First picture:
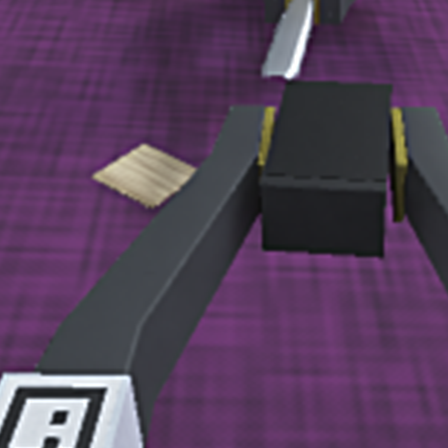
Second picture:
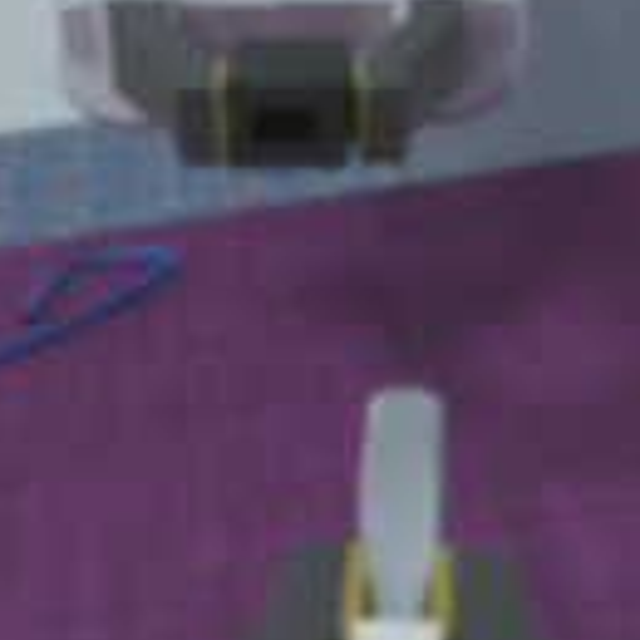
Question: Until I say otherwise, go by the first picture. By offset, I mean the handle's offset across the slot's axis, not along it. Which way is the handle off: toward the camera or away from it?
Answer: Away from the camera, 29.8 mm.
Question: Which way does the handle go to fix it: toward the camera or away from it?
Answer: Toward the camera, 29.8 mm.
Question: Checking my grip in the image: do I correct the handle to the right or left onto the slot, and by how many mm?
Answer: Right, 16.9 mm
